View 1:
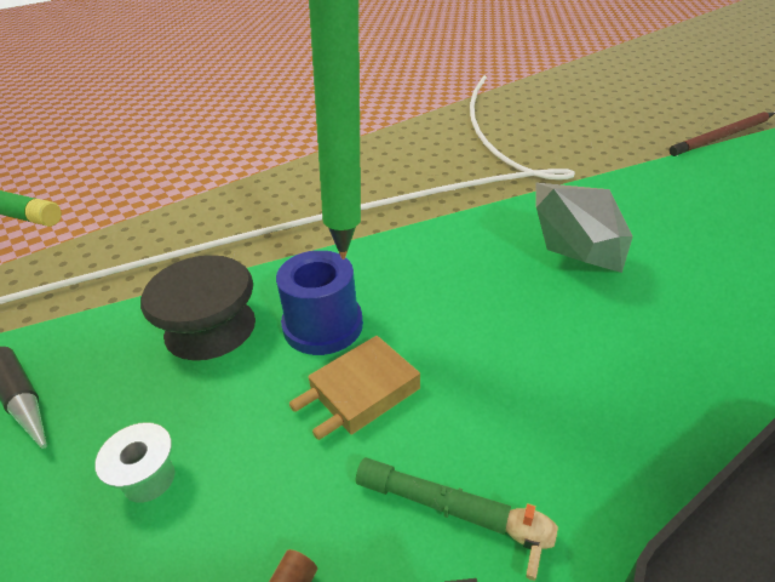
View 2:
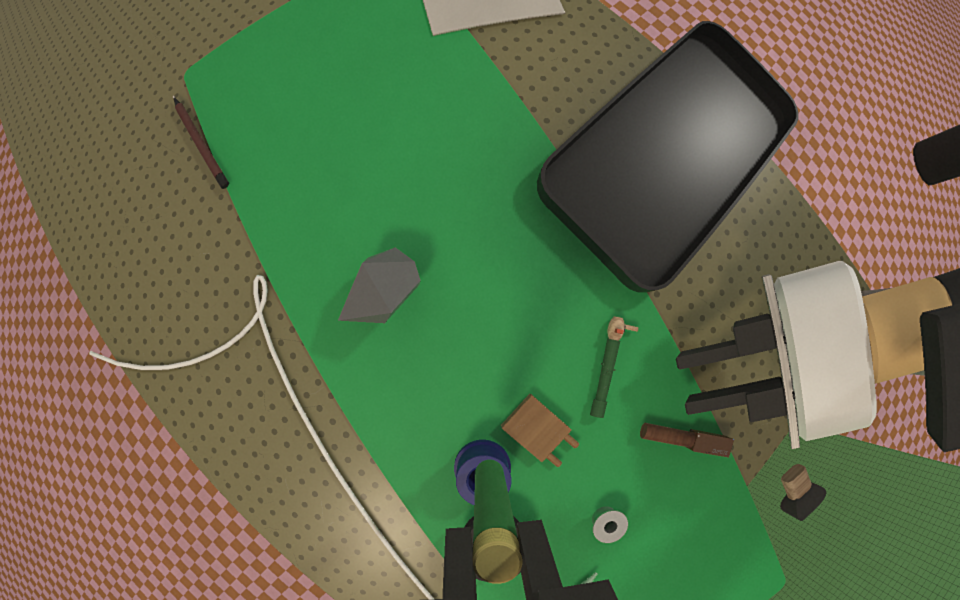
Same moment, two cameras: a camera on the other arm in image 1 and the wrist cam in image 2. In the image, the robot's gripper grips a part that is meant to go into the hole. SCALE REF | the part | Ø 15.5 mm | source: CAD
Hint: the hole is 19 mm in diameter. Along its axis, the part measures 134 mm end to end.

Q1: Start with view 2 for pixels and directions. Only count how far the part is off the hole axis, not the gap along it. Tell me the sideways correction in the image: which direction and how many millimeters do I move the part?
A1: Left, 4.1 mm
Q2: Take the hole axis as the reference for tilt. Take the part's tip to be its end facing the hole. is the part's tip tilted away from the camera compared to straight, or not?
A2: yes
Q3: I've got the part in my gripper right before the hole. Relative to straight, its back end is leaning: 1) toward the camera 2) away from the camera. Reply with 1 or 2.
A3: 1
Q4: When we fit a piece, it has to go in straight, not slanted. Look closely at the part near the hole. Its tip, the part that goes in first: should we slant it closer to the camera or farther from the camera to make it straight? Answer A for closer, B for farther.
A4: A
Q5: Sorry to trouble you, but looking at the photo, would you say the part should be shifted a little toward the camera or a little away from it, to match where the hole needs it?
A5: away
